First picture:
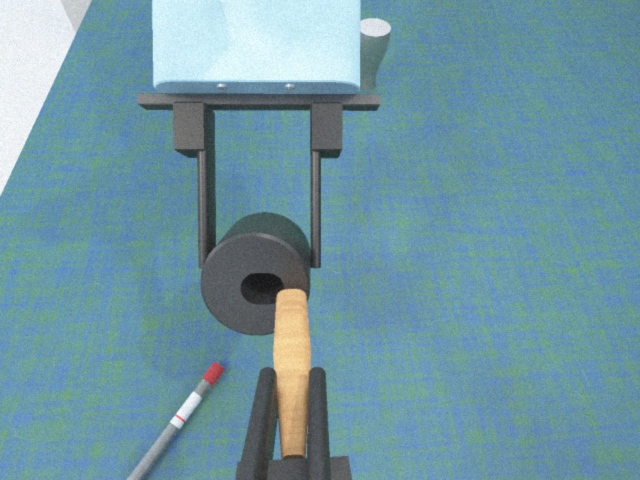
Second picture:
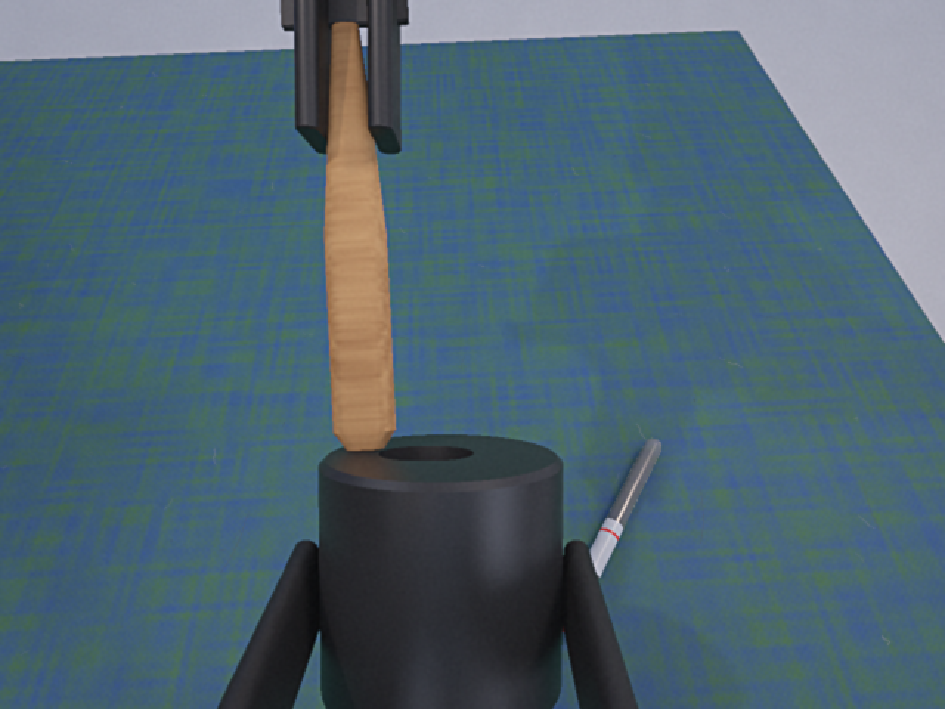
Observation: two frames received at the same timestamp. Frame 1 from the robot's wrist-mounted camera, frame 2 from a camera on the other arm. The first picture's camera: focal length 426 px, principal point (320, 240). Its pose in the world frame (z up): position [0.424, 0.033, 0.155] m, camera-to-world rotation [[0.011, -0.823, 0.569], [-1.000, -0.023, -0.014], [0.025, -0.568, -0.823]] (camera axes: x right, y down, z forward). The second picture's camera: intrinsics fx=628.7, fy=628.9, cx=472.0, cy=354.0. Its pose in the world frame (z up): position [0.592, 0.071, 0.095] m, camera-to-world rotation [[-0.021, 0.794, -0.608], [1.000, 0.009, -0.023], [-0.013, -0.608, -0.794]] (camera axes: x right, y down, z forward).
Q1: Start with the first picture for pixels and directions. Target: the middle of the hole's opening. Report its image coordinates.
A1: (262, 288)
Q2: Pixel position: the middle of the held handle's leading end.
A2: (291, 294)
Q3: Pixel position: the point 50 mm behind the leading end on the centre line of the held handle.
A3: (292, 354)
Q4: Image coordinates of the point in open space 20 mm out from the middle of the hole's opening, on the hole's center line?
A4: (257, 305)
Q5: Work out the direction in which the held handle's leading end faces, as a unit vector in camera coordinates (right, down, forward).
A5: [-0.07, -0.34, 0.94]
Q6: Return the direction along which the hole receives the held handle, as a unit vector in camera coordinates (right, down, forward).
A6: [-0.02, -0.26, 0.96]
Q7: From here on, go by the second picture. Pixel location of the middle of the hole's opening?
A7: (426, 453)
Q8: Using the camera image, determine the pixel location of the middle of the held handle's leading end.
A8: (365, 448)
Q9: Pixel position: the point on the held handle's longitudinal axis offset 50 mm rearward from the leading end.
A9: (355, 234)
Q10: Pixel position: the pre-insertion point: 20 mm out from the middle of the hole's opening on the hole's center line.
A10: (426, 365)
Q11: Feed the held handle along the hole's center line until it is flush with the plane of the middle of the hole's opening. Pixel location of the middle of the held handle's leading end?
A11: (365, 450)
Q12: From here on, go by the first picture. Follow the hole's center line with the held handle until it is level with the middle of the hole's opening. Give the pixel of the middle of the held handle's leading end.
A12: (291, 293)
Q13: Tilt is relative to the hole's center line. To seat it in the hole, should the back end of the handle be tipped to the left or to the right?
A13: left
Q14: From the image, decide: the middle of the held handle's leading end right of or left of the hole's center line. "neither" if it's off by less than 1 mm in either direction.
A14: right
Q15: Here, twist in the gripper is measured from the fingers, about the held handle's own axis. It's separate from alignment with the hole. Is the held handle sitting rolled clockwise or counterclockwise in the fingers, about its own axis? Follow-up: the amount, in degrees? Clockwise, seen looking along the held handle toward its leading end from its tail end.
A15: 0°
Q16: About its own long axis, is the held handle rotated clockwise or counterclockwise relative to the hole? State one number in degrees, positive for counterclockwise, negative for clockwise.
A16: 0
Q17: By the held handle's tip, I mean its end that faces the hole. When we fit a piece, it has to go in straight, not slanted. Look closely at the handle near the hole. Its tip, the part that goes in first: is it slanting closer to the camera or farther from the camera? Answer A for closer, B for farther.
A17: A
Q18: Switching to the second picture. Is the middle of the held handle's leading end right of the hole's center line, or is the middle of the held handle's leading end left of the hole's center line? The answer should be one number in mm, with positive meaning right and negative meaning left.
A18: -14
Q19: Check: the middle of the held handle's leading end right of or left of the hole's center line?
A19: left
